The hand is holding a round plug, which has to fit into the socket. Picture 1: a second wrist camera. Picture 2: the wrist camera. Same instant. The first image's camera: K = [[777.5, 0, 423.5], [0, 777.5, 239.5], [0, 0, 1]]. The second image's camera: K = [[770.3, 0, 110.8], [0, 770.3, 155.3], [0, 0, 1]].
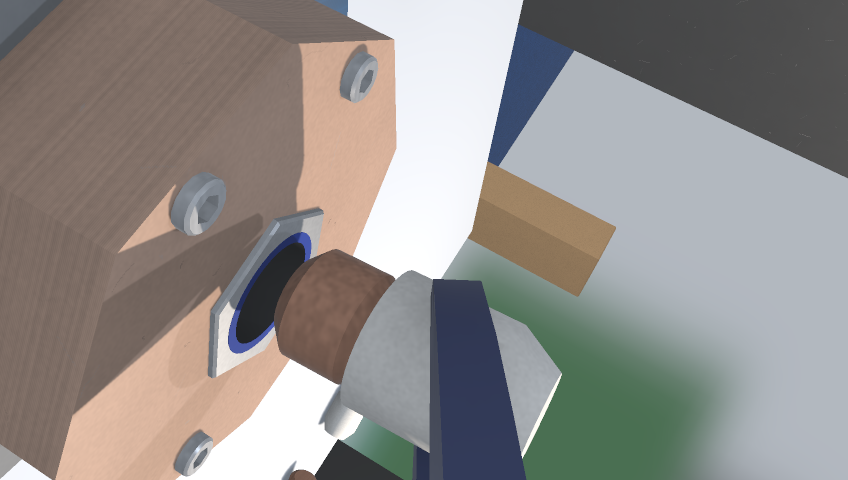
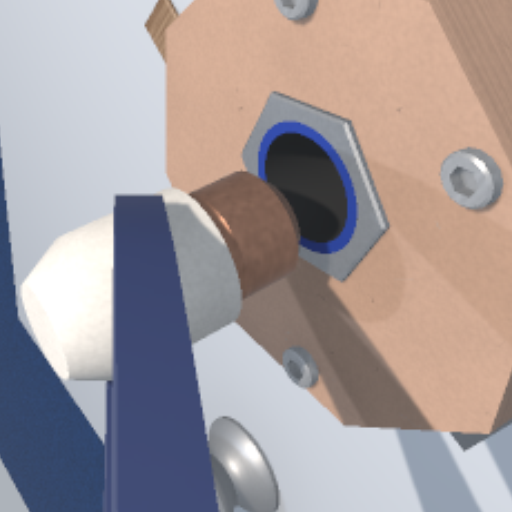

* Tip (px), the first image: (298, 295)
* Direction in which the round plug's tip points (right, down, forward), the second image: [0.86, -0.36, 0.36]

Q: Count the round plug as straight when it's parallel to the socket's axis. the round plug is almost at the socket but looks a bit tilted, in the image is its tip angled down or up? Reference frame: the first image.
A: its tip is angled down.

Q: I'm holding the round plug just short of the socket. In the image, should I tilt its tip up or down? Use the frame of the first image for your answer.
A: Up
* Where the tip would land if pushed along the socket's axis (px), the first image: (270, 278)
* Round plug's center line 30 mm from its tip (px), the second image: (98, 304)
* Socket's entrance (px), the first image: (271, 293)

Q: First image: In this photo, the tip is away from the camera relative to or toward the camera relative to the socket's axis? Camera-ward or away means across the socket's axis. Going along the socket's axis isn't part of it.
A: Toward

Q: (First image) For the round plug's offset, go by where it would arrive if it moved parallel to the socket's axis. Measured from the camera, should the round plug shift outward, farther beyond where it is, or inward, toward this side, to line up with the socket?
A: Outward
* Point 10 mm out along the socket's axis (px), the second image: (251, 210)

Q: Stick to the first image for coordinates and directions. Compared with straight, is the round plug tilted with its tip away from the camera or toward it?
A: It's tilted with its tip away from the camera.

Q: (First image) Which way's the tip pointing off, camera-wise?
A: Away from the camera.
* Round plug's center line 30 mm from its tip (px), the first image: (483, 391)
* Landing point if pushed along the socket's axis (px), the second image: (297, 206)
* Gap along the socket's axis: 4.9 mm
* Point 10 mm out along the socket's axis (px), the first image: (327, 325)
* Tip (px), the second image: (273, 217)
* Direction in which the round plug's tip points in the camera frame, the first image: [-0.87, -0.41, 0.27]

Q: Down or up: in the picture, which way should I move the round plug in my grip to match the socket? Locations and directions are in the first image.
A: down

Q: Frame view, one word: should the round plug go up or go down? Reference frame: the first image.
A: down
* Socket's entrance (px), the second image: (304, 188)

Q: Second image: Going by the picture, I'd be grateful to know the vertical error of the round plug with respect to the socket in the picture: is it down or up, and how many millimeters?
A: Down, 2.1 mm

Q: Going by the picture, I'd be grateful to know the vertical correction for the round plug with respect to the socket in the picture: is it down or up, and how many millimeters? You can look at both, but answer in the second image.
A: Up, 2.1 mm

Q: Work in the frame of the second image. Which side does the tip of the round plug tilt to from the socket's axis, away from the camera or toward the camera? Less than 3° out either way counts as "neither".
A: Toward

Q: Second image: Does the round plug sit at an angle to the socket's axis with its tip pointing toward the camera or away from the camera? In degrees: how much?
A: Toward, 4°
